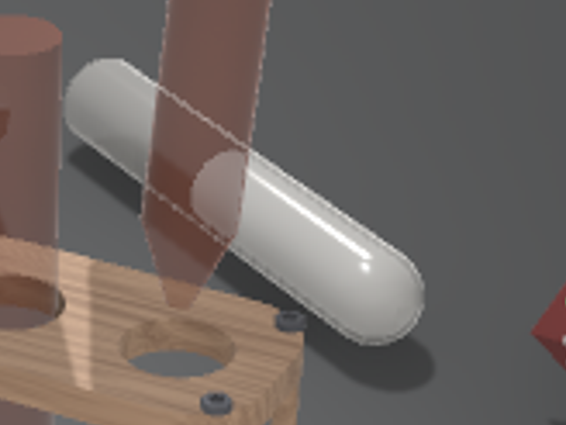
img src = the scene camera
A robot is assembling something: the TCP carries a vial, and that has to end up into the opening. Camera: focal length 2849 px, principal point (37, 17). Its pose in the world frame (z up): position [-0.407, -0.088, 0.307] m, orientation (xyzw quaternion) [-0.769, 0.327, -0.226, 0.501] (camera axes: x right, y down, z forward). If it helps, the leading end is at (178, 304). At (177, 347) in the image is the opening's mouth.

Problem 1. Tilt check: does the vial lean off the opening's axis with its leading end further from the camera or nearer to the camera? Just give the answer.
nearer
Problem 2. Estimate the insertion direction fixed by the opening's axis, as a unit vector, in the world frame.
[0.00, 0.00, -1.00]
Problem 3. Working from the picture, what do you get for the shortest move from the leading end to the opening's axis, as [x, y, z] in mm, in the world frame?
[-1.9, -1.7, 0.0]
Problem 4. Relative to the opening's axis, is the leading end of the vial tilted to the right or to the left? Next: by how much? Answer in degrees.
left, 5°
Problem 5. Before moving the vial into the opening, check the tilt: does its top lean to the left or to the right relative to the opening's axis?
right
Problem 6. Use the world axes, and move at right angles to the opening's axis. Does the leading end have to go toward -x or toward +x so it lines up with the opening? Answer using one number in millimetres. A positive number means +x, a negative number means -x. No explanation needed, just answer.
-2
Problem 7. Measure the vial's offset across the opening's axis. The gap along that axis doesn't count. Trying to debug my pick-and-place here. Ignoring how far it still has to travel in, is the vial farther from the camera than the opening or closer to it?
Farther
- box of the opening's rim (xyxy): [118, 318, 235, 377]
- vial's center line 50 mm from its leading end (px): (213, 45)
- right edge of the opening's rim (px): (235, 350)
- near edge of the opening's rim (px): (175, 377)
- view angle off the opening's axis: 60°
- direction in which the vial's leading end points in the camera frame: [-0.11, 0.95, 0.30]
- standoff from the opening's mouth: 8 mm
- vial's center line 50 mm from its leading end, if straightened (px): (189, 54)
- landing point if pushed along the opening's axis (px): (177, 340)
